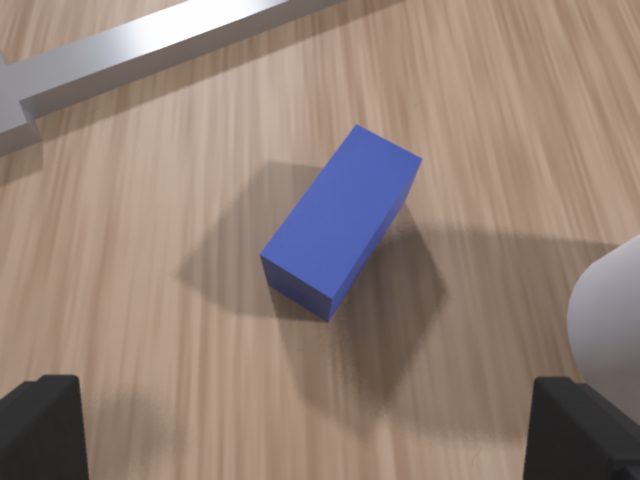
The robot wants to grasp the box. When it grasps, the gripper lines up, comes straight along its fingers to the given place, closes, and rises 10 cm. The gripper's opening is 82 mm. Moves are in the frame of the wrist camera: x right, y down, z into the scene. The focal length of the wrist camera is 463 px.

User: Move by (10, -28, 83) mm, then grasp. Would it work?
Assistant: Yes

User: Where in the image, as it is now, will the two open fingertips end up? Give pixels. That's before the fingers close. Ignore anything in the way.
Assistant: (228, 259) and (452, 261)

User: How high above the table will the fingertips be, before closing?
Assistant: 26 mm

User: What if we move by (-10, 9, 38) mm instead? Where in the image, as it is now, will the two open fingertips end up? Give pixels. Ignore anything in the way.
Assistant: (120, 403) and (426, 404)

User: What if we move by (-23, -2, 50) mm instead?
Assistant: (95, 352) and (374, 353)

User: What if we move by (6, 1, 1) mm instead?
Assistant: (122, 433) and (558, 433)

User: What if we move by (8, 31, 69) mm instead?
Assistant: (215, 438) and (459, 438)
